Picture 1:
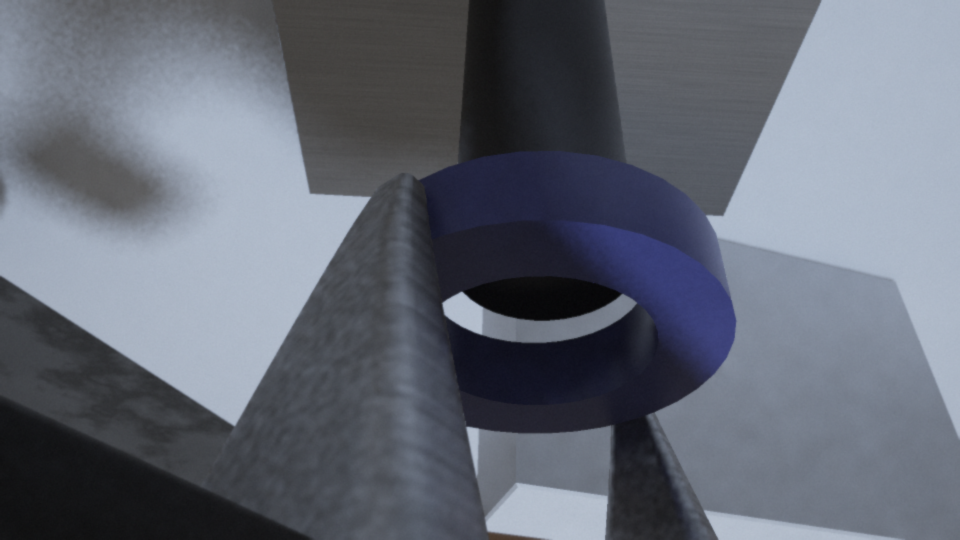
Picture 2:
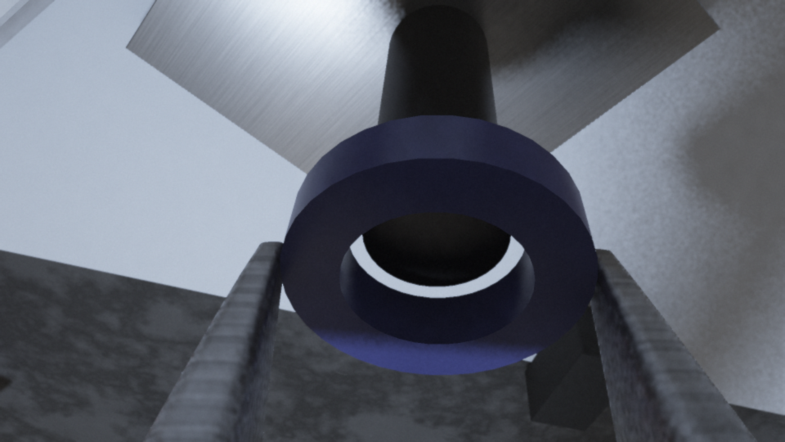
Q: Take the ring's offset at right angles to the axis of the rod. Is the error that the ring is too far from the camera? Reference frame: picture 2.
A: No
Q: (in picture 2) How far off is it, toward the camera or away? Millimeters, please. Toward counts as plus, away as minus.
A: +1 mm
